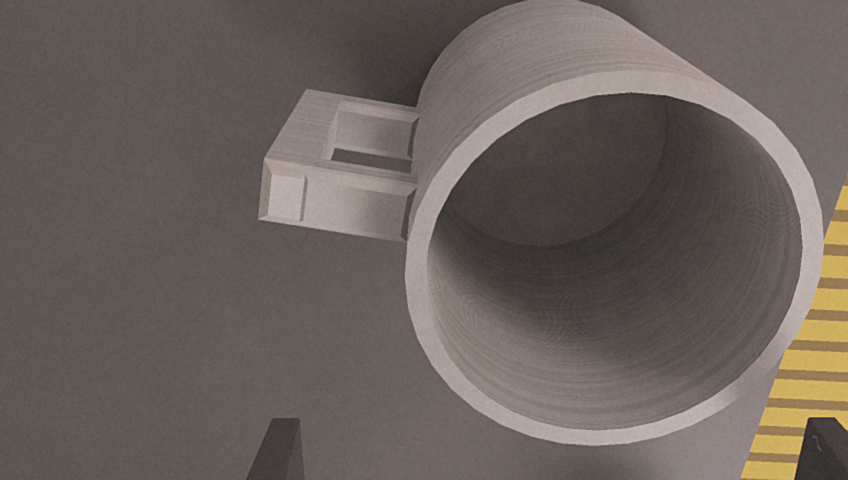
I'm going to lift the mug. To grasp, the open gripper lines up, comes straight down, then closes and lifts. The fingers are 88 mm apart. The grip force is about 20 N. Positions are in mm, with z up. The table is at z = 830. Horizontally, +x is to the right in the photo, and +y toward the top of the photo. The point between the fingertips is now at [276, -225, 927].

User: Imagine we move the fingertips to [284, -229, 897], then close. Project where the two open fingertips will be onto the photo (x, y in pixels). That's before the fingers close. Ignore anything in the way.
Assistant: [359, 383] and [769, 382]

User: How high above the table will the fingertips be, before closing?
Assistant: 67 mm

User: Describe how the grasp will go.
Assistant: It slips out as the fingers close.

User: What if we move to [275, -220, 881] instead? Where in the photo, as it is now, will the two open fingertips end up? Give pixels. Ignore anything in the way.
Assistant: [323, 312] and [707, 311]

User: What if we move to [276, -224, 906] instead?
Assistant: [317, 389] and [754, 388]

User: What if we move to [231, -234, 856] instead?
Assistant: [175, 313] and [506, 312]

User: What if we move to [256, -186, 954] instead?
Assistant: [92, 356] and [782, 354]
